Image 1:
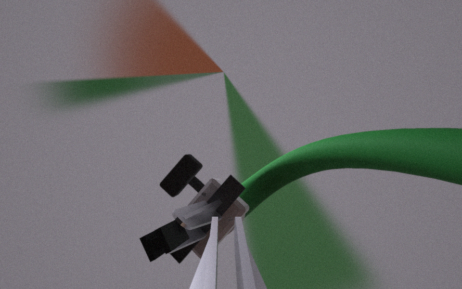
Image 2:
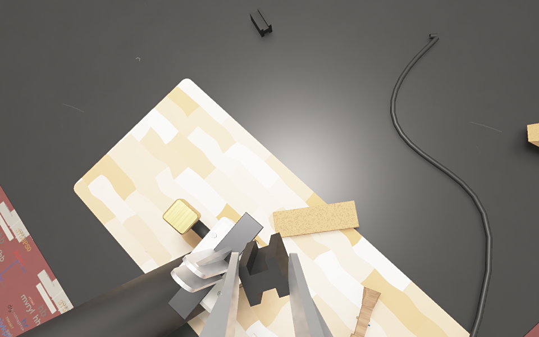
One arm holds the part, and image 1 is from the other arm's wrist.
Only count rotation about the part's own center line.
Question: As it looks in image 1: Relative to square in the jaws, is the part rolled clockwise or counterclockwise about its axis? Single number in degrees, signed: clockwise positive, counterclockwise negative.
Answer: 21

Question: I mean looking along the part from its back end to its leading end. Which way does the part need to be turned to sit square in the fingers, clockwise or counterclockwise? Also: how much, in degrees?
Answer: 21° clockwise
